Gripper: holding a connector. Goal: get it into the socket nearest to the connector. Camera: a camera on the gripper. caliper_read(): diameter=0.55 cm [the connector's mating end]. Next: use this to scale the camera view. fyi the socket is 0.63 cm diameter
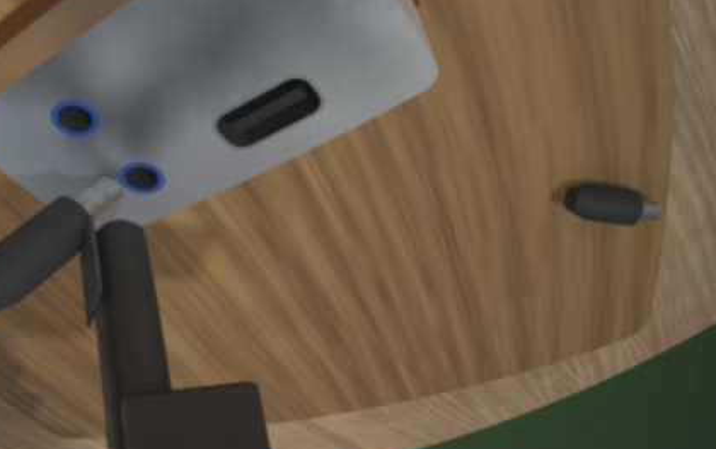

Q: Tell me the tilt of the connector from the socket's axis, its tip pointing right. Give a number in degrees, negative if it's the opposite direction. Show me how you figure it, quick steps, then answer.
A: Tip at x=114, y=186
20 mm back along its center line: x=37, y=249
If it were straight, that would be at x=93, y=278
The difference has a component of 61.1 px left
At about 6.07 px/mm, that's 61.1 / 6.07 = 10.1 mm
Its back end leans asin(10.1 / 20) = 30° that way, so its tip points right
=> 30
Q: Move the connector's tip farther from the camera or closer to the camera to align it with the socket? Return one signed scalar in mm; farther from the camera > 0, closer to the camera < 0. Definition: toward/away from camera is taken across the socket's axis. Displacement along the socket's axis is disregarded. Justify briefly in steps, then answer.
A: Tip at x=114, y=186, socket at x=141, y=178
Gap along the axis ≈ 1.1 mm
Pushed straight in, it lands at x=115, y=182
Its miss has a component of 8.7 px farther from the camera
Scale that way ≈ 3.64 px/mm
Offset = 8.7 / 3.64 = 2.4 mm
=> -2.4
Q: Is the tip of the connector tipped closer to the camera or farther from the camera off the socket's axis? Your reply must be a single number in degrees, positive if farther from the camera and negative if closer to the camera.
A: 3
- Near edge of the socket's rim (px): x=144, y=166
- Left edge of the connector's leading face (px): x=106, y=181
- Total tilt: 30 deg
